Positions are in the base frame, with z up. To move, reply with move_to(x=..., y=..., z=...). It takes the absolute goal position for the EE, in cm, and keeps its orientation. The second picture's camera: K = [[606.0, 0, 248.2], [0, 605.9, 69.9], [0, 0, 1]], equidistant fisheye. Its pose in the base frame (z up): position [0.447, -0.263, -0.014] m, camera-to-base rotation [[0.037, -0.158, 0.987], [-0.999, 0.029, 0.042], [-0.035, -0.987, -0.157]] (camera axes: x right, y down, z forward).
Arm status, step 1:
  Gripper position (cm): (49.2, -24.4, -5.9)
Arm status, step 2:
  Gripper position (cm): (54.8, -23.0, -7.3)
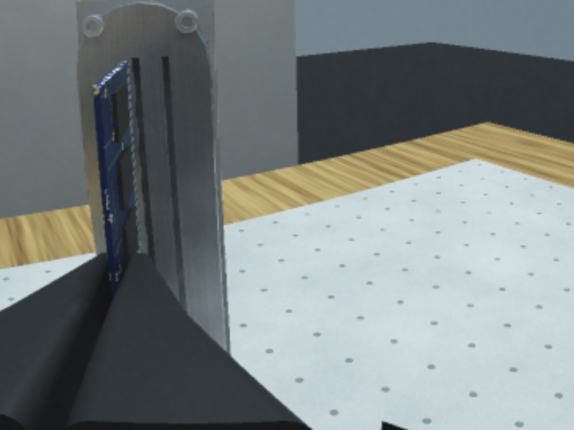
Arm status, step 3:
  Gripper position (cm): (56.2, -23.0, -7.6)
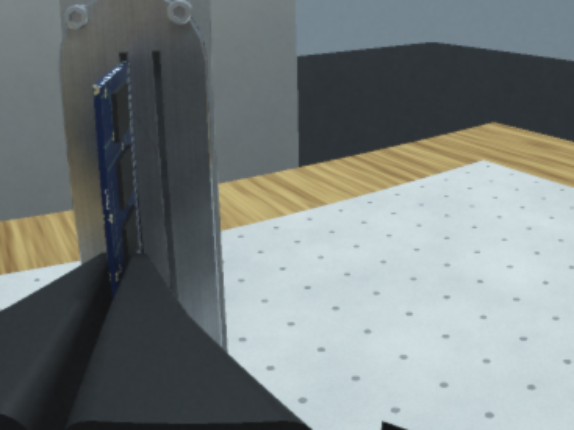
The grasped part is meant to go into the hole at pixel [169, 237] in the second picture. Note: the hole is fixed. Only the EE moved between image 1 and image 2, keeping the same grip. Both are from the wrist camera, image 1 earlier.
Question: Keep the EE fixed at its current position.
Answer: move_to(x=56.2, y=-23.0, z=-7.6)
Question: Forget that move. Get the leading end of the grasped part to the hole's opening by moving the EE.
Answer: move_to(x=56.3, y=-23.8, z=-7.4)
